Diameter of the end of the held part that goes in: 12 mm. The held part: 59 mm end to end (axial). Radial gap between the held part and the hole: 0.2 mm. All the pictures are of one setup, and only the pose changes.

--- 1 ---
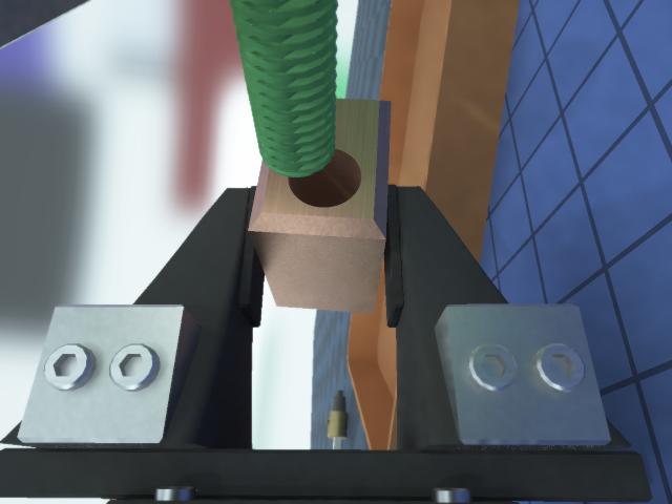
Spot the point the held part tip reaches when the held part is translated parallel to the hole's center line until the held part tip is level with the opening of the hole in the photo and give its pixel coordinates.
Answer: (301, 176)
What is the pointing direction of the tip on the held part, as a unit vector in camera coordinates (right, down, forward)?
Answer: [-0.01, 0.48, 0.87]

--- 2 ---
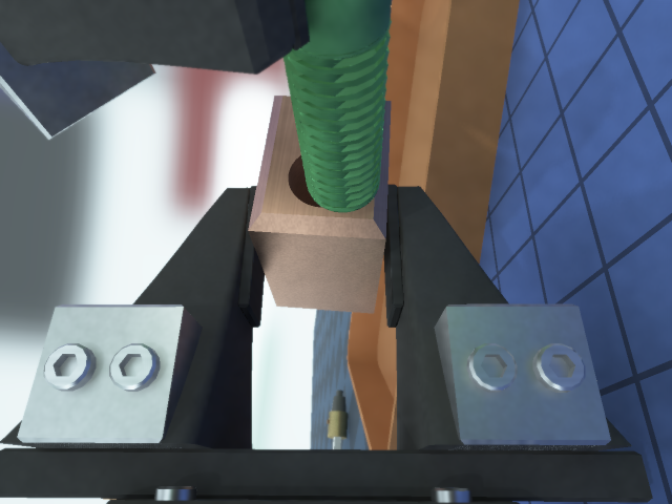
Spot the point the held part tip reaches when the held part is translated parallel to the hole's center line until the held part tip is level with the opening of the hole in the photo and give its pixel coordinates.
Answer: (343, 190)
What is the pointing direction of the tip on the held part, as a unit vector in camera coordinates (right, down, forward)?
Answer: [0.05, 0.43, 0.90]

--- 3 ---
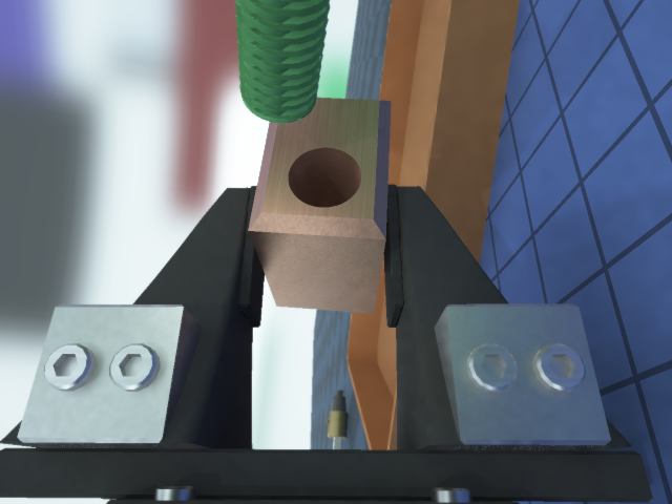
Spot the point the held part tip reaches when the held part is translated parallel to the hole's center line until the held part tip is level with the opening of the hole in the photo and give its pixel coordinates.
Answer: (286, 142)
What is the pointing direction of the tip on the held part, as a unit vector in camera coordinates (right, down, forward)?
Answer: [-0.14, 0.44, 0.89]

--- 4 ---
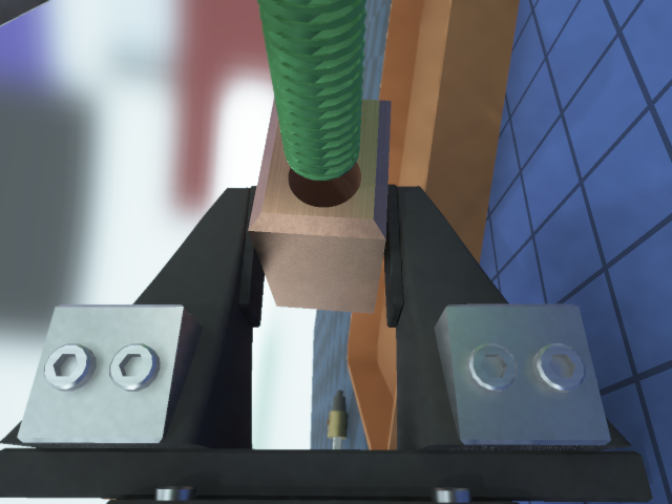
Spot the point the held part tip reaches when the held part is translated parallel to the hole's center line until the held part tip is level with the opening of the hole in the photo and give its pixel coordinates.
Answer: (323, 175)
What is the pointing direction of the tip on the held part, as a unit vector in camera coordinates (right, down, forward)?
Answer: [0.02, 0.46, 0.89]

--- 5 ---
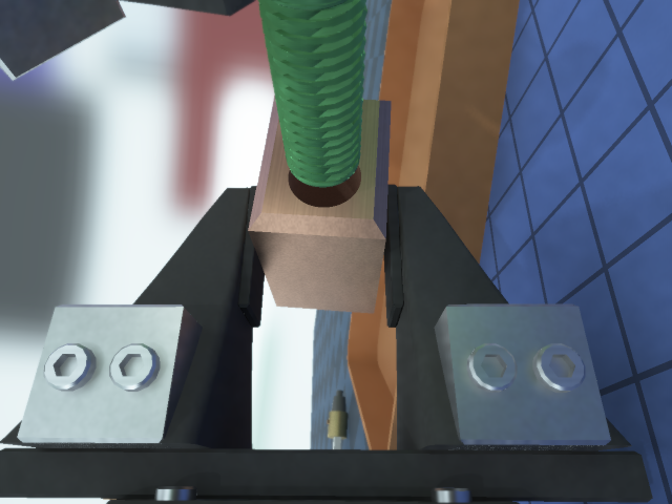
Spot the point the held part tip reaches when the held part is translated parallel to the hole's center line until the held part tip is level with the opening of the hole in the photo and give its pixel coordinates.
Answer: (324, 176)
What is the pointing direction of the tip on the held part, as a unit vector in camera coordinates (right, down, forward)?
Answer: [0.02, 0.46, 0.89]

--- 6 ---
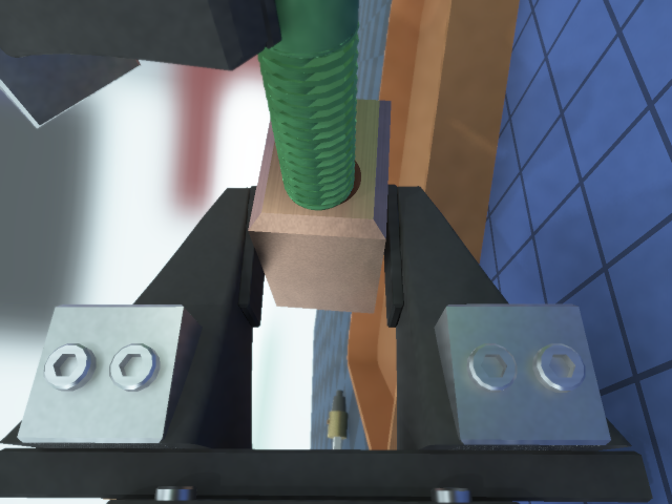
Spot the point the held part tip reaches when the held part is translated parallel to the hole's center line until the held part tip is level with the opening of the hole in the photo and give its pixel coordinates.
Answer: (319, 182)
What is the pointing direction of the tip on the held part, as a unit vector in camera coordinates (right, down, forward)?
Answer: [0.02, 0.46, 0.89]

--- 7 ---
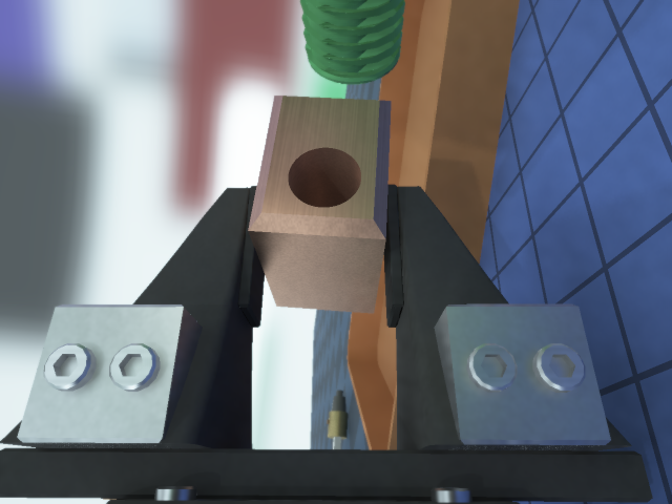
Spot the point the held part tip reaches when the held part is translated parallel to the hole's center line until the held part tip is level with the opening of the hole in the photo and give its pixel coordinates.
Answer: (351, 169)
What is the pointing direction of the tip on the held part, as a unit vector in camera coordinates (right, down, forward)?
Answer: [0.04, 0.50, 0.87]

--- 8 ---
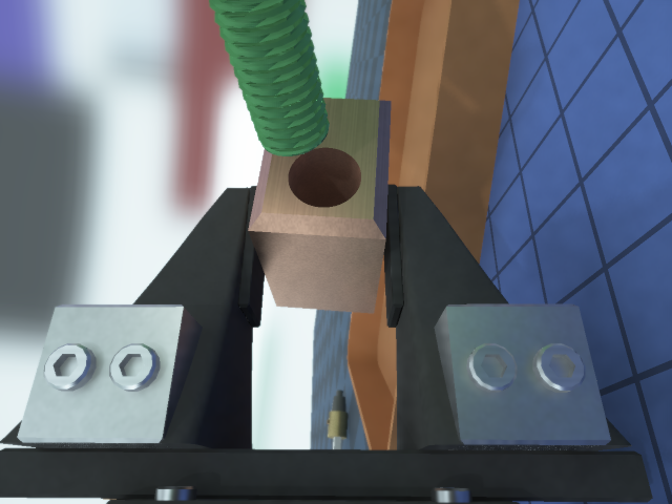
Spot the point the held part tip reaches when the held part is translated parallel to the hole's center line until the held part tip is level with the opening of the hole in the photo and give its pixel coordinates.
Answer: (297, 153)
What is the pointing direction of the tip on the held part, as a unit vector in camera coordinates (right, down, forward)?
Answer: [0.14, 0.57, 0.81]
